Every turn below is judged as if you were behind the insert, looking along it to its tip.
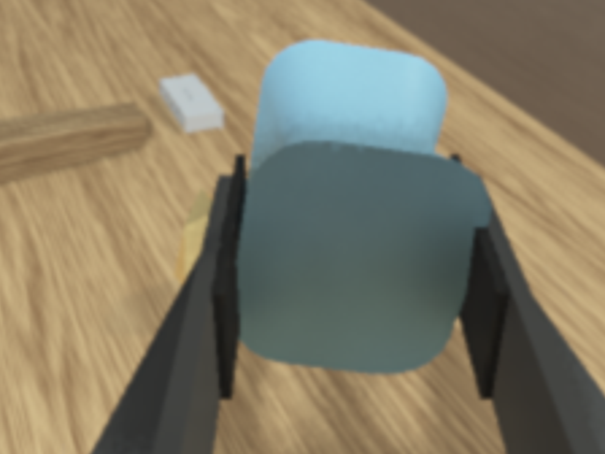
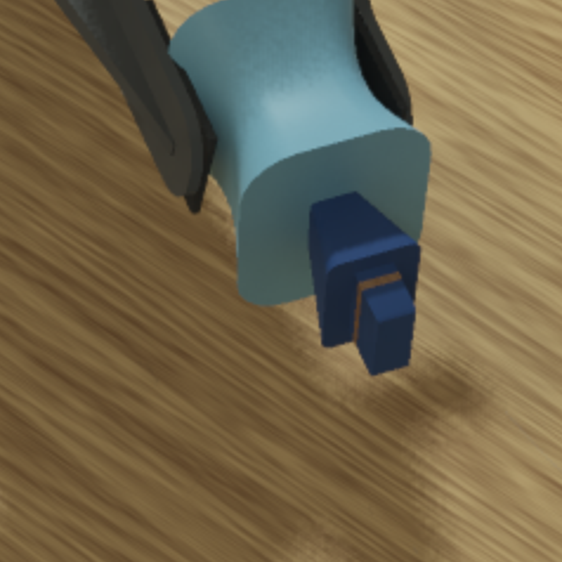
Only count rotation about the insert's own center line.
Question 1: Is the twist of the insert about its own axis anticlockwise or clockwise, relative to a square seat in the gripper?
Clockwise
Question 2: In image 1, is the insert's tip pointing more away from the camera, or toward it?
Away
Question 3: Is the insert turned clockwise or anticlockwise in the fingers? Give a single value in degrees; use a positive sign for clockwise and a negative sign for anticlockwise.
+9
